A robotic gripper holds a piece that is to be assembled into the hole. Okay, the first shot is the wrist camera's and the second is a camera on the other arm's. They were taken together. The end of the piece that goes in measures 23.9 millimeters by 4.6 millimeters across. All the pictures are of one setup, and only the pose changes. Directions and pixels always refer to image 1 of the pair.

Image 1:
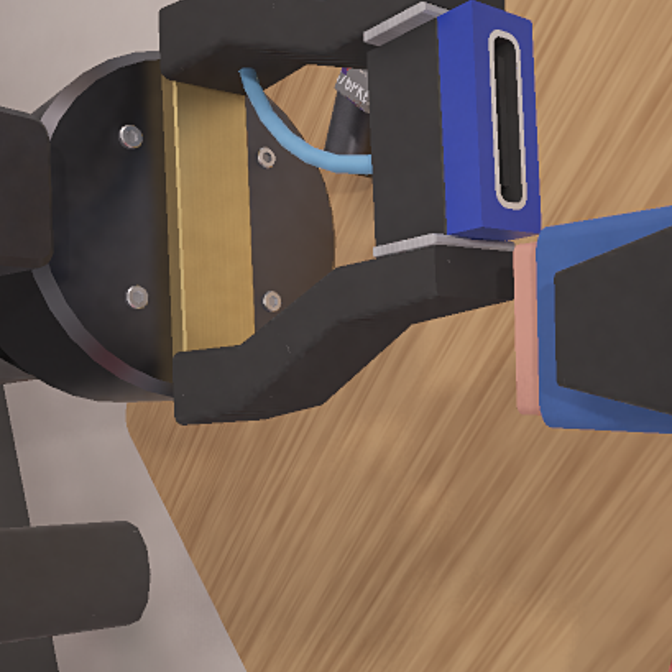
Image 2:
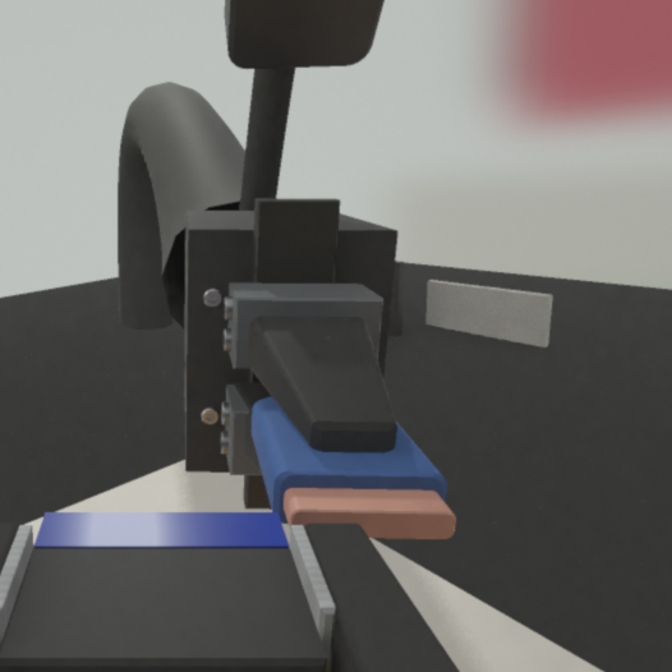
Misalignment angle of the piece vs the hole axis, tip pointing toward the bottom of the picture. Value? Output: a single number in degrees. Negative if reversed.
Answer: -2
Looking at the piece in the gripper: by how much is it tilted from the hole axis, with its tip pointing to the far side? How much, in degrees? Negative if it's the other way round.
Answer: 1
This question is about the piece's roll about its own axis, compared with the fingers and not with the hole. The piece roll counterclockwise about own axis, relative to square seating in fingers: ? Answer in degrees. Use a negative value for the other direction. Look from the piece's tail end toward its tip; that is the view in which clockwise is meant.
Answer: 0

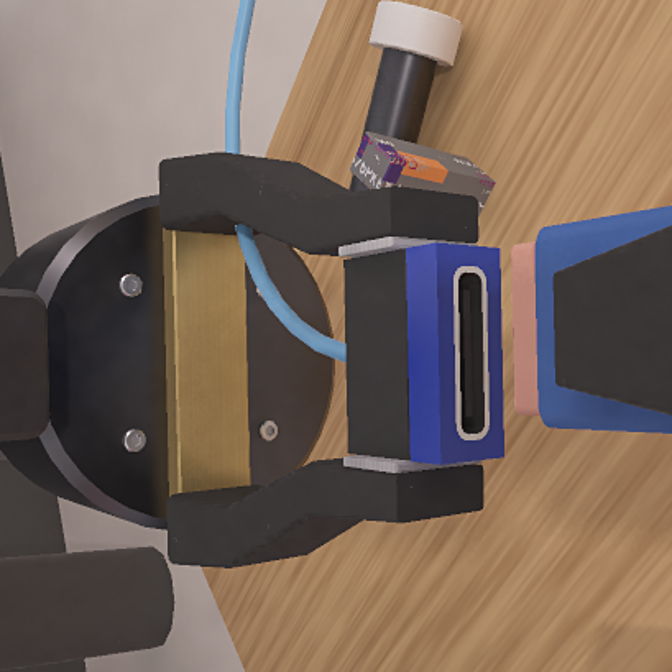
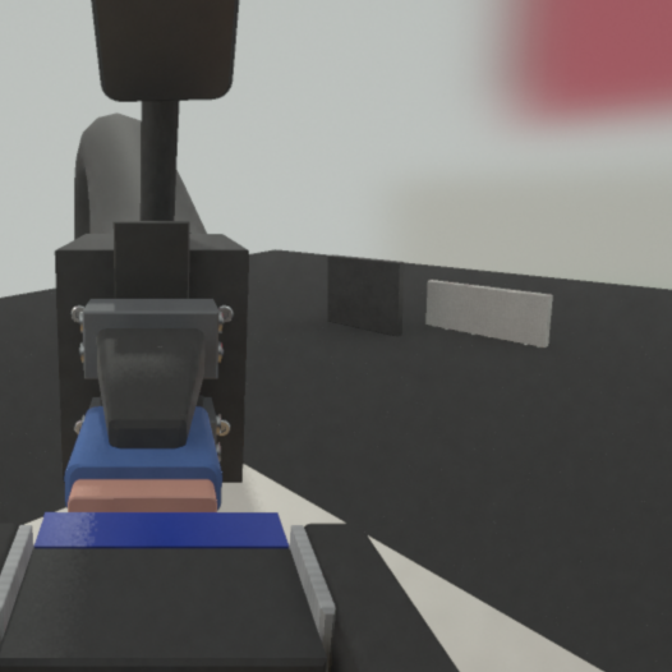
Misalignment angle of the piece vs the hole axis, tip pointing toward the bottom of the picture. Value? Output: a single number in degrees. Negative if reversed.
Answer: 0
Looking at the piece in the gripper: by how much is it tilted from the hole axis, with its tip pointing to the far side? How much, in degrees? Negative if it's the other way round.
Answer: -4
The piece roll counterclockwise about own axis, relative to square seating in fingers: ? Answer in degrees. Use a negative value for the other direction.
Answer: 0

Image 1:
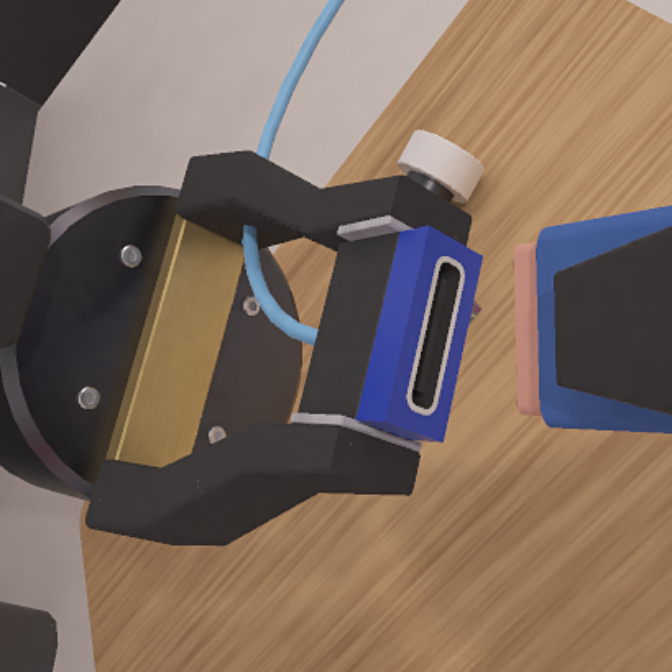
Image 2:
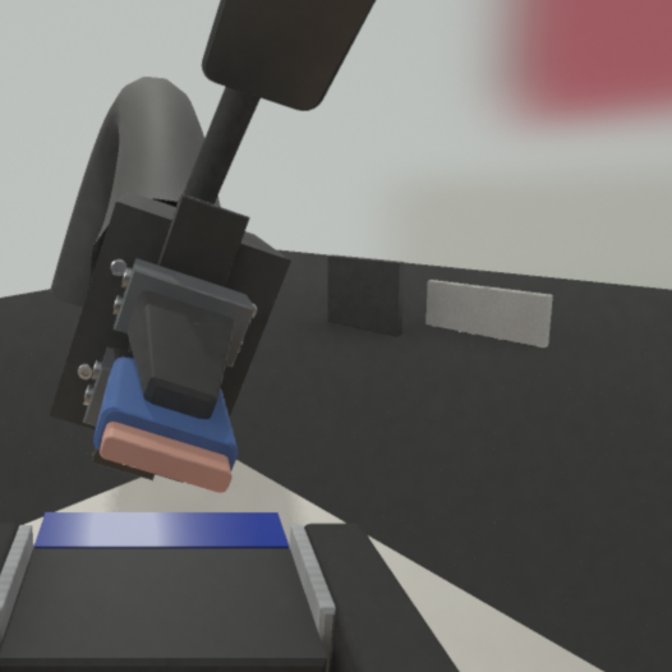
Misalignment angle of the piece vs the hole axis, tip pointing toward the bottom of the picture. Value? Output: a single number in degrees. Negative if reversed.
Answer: 0
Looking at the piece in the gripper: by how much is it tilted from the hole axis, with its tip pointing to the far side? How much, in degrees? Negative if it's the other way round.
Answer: 0
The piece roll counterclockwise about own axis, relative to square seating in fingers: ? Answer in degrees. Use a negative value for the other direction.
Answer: 0
